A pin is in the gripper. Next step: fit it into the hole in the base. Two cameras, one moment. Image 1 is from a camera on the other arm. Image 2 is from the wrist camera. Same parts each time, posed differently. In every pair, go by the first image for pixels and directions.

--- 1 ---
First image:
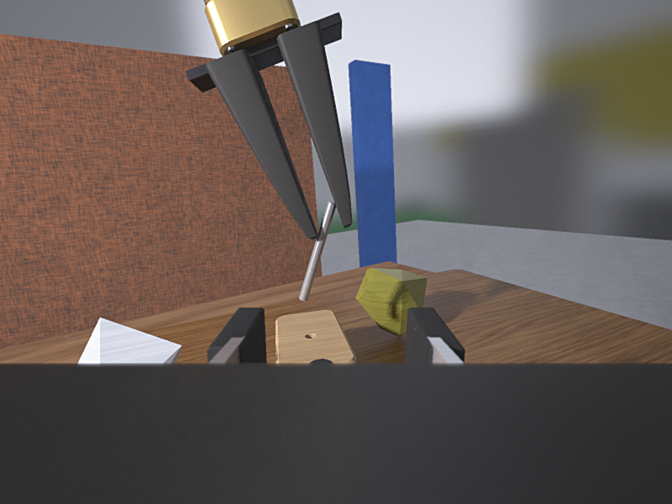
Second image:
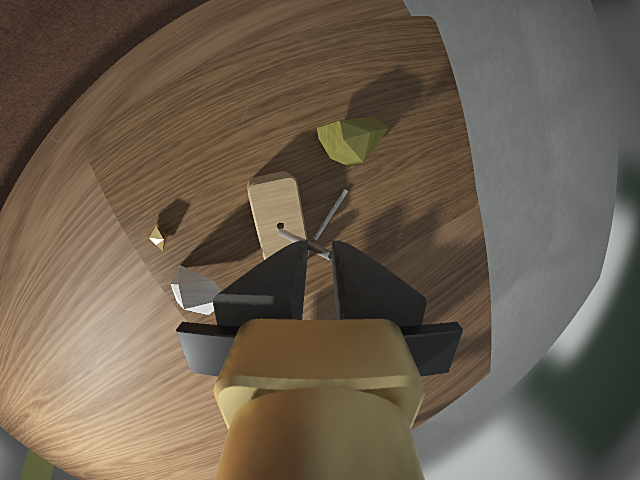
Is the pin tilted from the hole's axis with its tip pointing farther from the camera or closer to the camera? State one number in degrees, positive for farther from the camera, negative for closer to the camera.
-1
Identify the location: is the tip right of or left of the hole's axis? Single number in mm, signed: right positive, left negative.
-2.8
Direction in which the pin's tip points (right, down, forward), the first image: [-0.29, 0.95, 0.14]
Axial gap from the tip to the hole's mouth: 24.1 mm

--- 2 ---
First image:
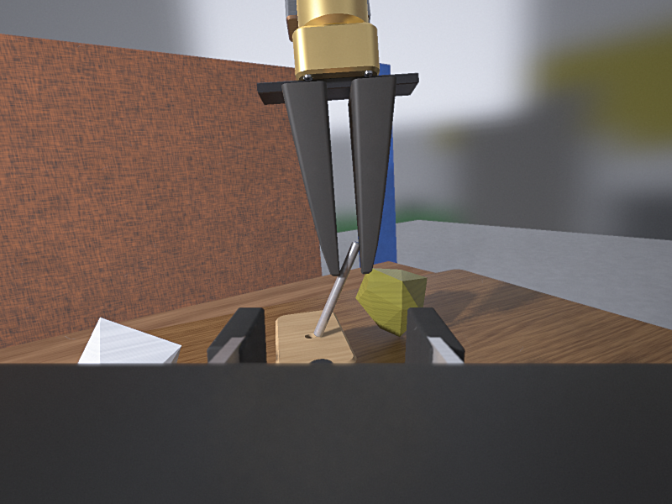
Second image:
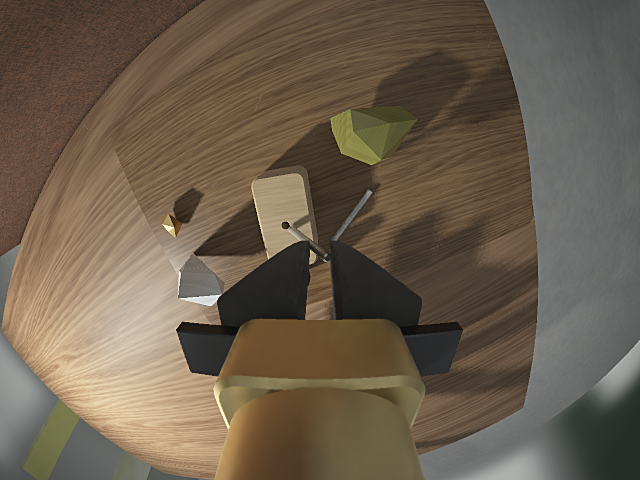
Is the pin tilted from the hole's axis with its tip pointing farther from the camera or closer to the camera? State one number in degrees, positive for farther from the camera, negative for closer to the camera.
0
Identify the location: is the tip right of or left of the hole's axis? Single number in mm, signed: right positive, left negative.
4.5
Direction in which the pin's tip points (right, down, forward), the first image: [-0.38, 0.91, 0.14]
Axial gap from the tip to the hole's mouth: 1.1 mm

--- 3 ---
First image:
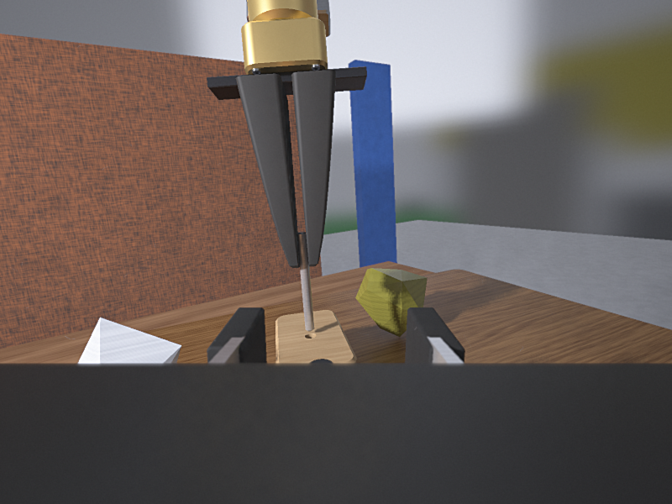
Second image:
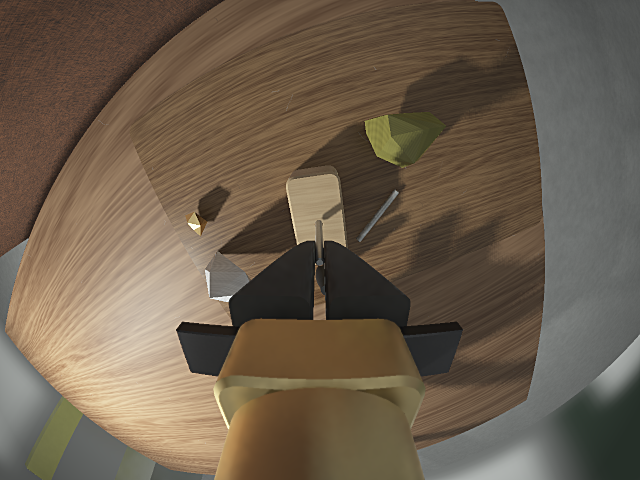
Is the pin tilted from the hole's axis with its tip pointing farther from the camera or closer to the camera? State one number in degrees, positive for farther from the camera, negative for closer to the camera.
2
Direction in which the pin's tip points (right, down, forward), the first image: [0.06, 0.97, 0.23]
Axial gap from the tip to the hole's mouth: 3.0 mm

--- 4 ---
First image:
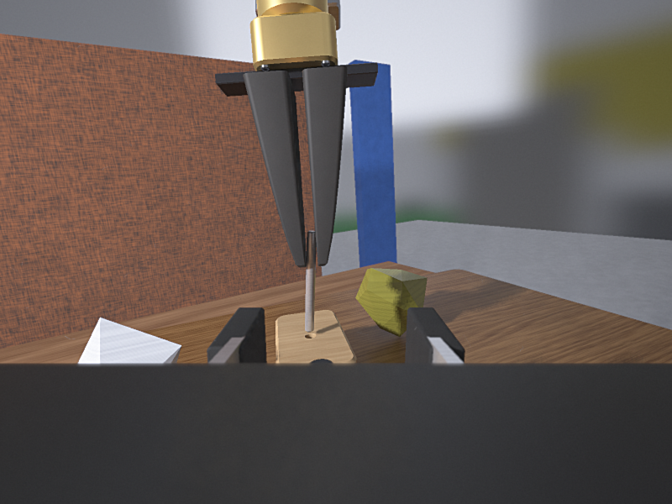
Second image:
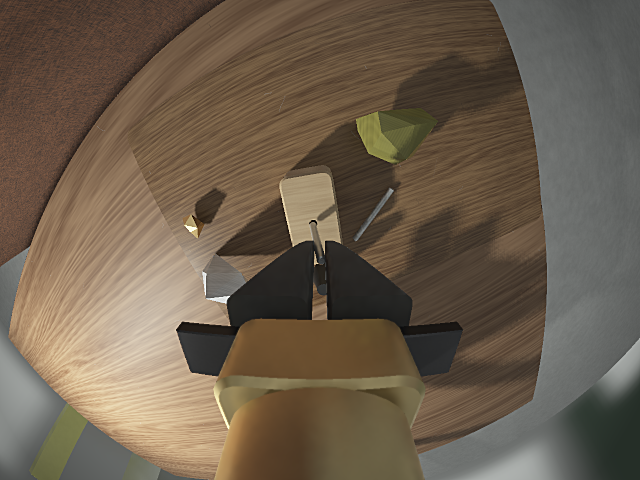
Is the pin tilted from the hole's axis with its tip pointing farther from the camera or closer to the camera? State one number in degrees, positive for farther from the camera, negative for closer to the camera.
1
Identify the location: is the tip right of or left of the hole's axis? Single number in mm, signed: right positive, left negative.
-0.5
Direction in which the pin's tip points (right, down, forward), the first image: [-0.04, 0.98, 0.20]
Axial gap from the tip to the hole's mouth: 3.6 mm

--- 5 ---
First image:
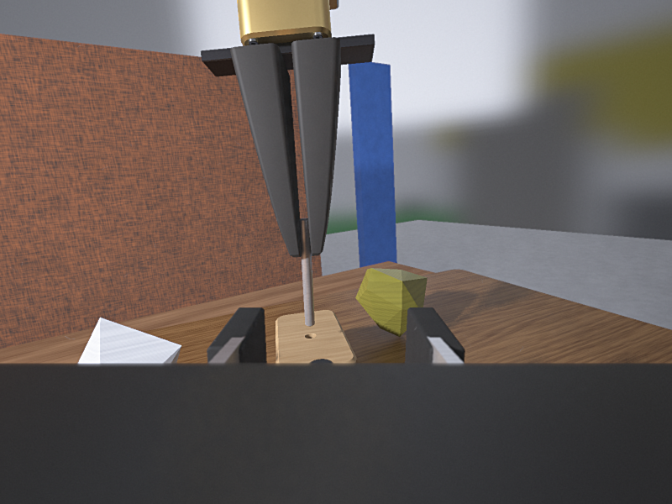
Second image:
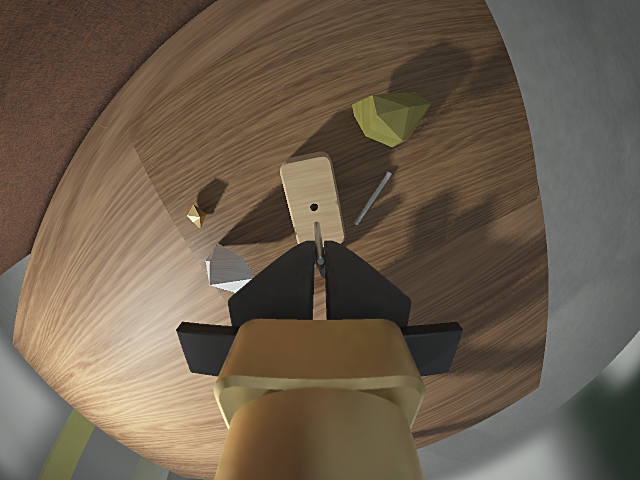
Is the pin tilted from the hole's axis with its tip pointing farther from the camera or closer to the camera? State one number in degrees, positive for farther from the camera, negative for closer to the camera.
1
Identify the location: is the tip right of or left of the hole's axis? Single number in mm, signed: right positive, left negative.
0.4
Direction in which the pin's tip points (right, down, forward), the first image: [0.03, 0.98, 0.21]
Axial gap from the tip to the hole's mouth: 12.7 mm
